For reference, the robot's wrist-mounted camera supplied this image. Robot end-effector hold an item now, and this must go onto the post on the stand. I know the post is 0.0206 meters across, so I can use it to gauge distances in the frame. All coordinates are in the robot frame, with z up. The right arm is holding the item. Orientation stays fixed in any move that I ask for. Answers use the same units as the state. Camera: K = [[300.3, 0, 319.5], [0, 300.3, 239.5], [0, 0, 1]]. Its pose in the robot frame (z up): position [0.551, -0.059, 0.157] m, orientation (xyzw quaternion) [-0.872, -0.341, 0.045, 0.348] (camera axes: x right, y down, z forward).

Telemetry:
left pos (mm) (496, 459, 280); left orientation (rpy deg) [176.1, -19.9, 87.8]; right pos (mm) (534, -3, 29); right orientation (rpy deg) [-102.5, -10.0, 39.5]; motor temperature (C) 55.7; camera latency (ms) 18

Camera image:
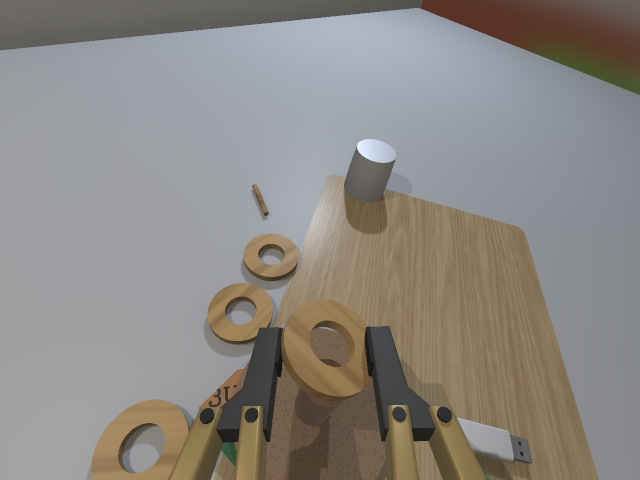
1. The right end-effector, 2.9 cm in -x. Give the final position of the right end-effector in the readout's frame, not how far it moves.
(505, -3, 29)

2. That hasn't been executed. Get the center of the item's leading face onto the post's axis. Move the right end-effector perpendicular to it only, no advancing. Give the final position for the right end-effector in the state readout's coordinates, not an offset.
(542, -10, 29)
